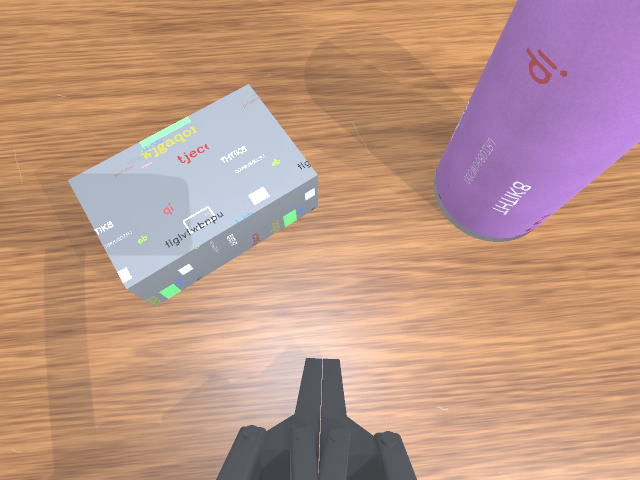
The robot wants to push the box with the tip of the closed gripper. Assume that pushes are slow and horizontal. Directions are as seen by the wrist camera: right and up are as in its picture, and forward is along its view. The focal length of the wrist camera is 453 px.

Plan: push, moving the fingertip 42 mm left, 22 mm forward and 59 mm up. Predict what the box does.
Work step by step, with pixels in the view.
The push goes from (321, 380) to (222, 226).
In the view, it goes mostly up.
The center of mass is at (202, 194). Projected to the push's height, it's at (205, 199).
The push's line passes through the center of mass.
Pushing up, through the center of mass, slides it with almost no turn.
Answer: It slides along with almost no turn.
